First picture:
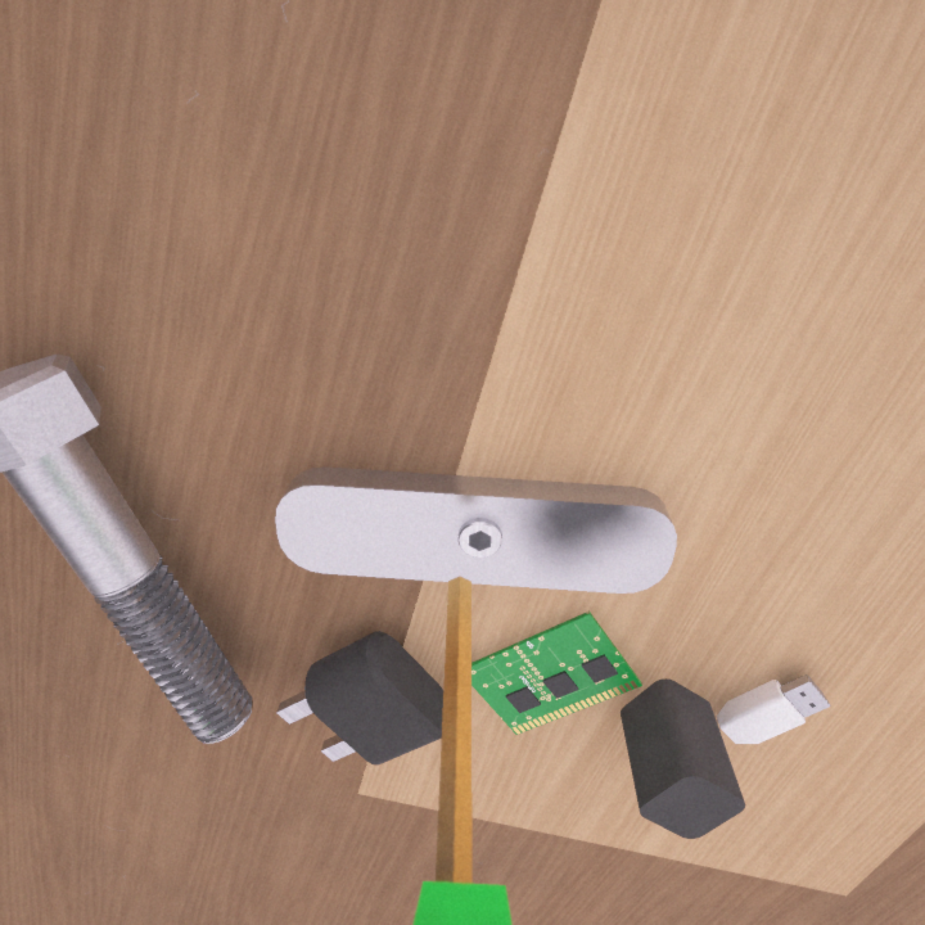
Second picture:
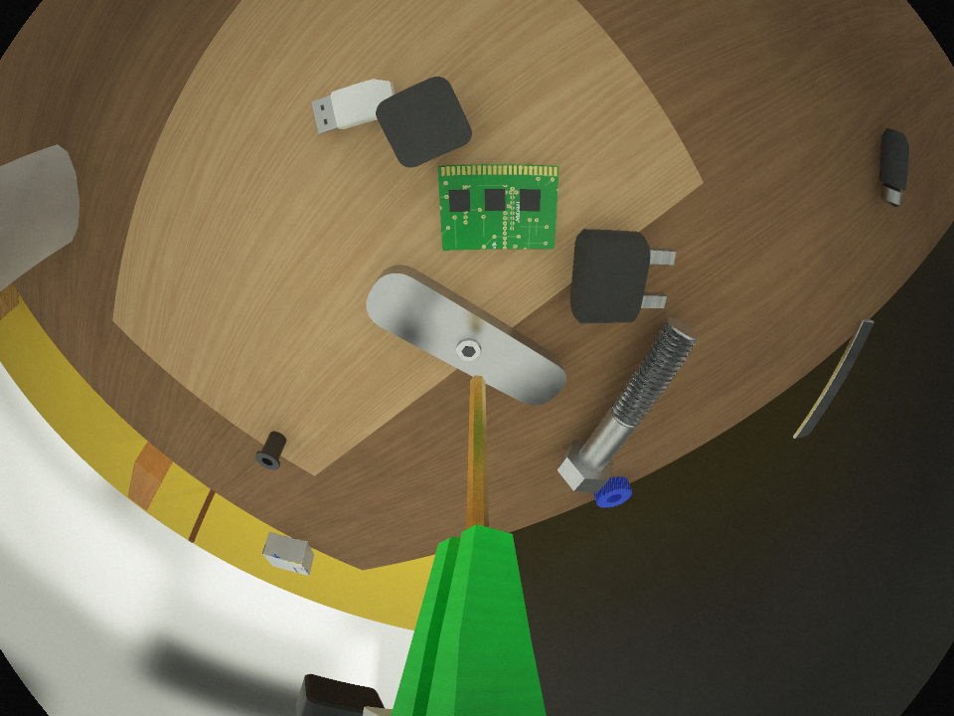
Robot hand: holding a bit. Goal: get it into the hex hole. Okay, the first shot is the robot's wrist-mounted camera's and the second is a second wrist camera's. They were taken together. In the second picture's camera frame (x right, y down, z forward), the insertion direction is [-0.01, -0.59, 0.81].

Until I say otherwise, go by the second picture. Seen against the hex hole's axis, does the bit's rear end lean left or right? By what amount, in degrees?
1.1° left

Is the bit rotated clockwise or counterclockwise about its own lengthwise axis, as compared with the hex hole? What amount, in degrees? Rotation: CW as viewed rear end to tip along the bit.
1.6° counterclockwise

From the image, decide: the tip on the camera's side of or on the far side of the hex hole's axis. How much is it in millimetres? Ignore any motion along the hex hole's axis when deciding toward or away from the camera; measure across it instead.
2 mm to the far side

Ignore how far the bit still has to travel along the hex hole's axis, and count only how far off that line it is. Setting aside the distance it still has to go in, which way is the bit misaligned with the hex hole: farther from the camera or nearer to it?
Farther

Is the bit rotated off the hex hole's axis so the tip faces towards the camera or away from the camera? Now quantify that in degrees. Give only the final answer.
2.3° away

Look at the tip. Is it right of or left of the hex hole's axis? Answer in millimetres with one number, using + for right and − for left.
4
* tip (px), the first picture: (459, 585)
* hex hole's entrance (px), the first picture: (479, 541)
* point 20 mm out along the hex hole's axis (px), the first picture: (477, 591)
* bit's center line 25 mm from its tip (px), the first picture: (458, 665)
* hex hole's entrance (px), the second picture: (468, 351)
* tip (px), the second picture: (477, 380)
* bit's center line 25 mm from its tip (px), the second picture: (477, 421)
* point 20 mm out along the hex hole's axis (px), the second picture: (468, 379)
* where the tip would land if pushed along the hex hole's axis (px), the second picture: (476, 355)
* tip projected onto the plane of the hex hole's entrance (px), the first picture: (463, 541)

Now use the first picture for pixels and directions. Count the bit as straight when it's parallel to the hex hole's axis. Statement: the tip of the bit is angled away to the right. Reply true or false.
false

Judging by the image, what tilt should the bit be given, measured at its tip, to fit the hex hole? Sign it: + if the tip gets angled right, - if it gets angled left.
2.2°
